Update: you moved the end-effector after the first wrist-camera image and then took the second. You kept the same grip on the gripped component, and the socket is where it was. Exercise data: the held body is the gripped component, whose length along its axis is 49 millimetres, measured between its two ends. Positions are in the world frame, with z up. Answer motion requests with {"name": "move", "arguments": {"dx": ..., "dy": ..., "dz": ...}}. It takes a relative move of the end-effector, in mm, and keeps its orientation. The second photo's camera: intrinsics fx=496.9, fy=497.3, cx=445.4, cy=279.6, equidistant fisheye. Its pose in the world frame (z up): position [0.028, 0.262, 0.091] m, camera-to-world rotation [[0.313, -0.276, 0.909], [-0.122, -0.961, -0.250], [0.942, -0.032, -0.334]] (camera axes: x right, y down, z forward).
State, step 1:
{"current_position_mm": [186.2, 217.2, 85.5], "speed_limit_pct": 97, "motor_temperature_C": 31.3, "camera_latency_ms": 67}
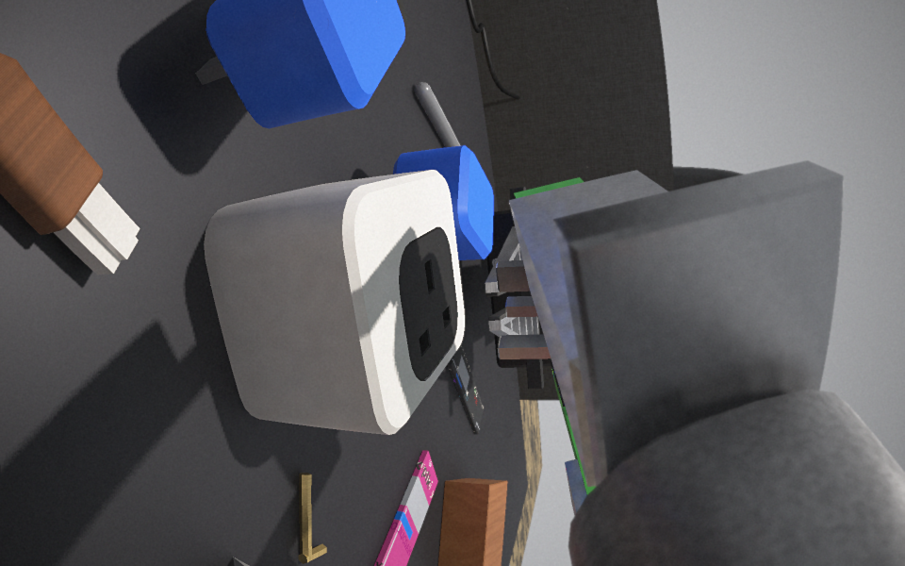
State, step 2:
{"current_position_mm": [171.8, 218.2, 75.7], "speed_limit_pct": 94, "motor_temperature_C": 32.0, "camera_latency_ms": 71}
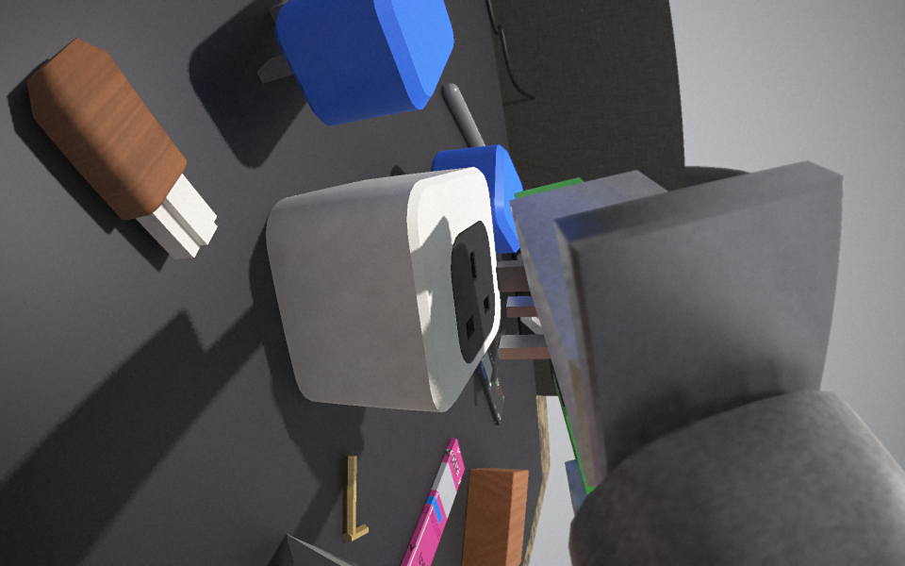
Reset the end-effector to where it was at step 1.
{"name": "move", "arguments": {"dx": 14.4, "dy": -1.0, "dz": 9.8}}
